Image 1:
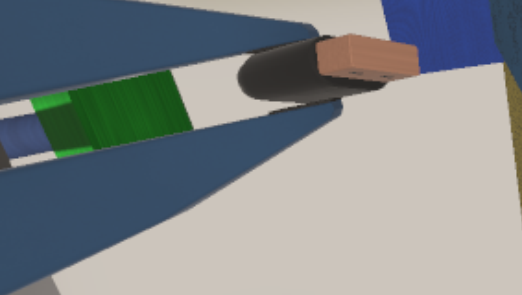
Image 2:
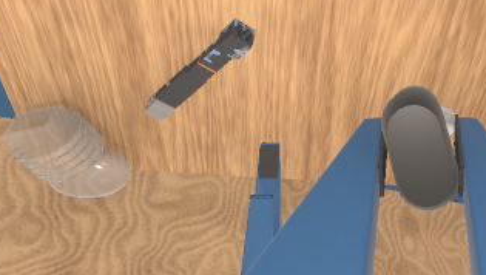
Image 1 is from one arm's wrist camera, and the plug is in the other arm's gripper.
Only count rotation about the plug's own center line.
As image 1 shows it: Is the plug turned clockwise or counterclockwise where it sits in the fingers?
Clockwise
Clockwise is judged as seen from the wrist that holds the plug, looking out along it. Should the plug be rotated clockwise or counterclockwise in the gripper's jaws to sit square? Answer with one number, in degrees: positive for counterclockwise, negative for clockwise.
-14.7
